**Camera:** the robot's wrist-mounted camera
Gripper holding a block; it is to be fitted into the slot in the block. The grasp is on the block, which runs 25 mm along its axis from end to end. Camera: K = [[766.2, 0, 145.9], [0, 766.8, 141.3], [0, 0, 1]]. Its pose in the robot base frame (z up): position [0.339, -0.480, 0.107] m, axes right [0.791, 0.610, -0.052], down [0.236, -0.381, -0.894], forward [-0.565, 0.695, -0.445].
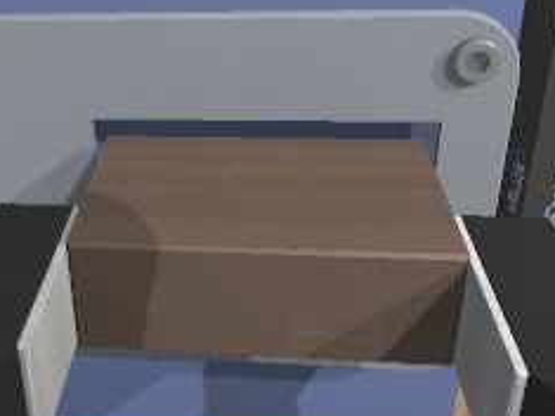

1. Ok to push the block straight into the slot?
Yes. It's lined up and straight, so guide it straight in.
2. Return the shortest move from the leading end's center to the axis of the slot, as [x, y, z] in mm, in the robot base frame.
[0.0, 0.0, -1.7]
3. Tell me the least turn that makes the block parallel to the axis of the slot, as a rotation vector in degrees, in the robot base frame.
[0, 0, 0]
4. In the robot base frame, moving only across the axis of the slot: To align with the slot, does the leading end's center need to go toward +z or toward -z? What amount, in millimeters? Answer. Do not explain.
-z, 2 mm
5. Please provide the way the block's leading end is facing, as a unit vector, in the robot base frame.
[-0.50, 0.87, 0.00]
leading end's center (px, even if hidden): (259,183)
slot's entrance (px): (259,185)
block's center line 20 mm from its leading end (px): (259,277)
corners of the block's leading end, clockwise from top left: (111,137), (417,141), (407,229), (118,221)
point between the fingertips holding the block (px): (259,258)
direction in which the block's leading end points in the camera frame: [0.13, -0.45, 0.88]
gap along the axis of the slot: 2 mm
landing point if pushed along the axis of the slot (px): (259,174)
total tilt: 0°
